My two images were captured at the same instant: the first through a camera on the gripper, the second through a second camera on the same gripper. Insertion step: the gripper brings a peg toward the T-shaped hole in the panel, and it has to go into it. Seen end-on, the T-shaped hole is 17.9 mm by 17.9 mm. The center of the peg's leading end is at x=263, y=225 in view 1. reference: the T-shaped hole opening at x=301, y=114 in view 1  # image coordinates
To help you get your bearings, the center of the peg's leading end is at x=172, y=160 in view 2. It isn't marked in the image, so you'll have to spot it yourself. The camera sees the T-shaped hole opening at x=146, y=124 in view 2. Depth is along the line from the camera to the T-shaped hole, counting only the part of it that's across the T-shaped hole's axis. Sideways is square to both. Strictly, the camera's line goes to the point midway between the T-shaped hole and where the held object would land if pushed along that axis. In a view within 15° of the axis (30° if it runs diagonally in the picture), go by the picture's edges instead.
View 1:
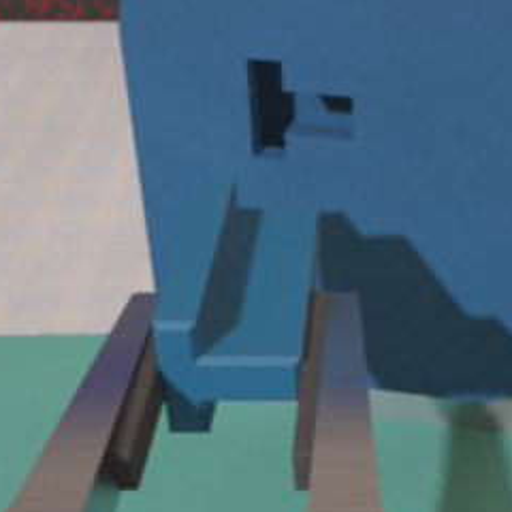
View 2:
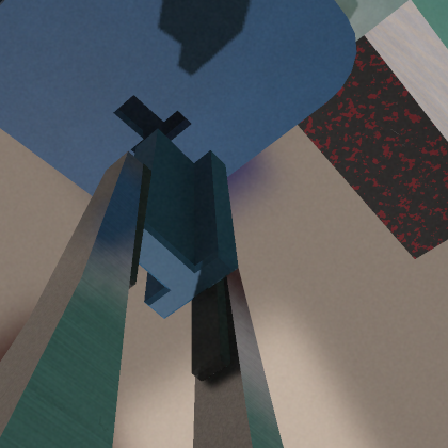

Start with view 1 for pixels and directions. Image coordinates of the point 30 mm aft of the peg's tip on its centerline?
x=239, y=343
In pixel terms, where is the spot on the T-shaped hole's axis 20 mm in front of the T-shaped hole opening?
x=267, y=167
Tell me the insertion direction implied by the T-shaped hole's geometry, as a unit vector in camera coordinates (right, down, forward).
[0.18, -0.56, 0.81]
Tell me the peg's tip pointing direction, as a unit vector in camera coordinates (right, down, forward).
[0.00, -0.56, 0.83]
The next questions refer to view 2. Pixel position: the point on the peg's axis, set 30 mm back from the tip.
x=167, y=238
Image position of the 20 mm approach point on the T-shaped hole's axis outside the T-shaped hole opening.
x=150, y=165
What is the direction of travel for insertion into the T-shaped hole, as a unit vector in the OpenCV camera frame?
[-0.08, -0.54, 0.84]
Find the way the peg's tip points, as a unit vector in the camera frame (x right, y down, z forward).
[0.05, -0.43, 0.90]
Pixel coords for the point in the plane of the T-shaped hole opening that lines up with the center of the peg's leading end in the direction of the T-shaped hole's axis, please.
x=163, y=107
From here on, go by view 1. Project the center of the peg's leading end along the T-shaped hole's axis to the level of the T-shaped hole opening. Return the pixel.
x=305, y=152
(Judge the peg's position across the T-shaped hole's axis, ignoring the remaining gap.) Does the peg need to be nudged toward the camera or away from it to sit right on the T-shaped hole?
Toward it
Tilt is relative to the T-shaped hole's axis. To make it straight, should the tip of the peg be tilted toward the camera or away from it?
The tip should be tilted 6° toward the camera.
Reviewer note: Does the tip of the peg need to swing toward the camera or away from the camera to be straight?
The tip needs to swing 6° toward the camera.
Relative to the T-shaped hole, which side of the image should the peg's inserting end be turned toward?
Right
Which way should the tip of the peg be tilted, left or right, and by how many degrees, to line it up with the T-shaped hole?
Right, 9 degrees
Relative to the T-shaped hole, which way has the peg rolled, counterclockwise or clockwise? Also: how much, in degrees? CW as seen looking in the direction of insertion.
Counterclockwise, 1°
